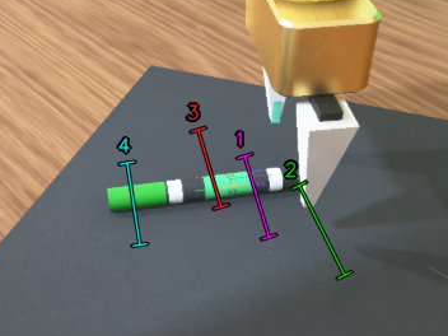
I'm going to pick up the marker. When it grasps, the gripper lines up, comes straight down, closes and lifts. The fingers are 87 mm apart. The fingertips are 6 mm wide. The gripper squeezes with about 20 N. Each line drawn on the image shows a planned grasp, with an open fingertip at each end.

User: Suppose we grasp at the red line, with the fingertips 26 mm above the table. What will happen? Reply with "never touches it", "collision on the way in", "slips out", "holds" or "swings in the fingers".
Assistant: never touches it
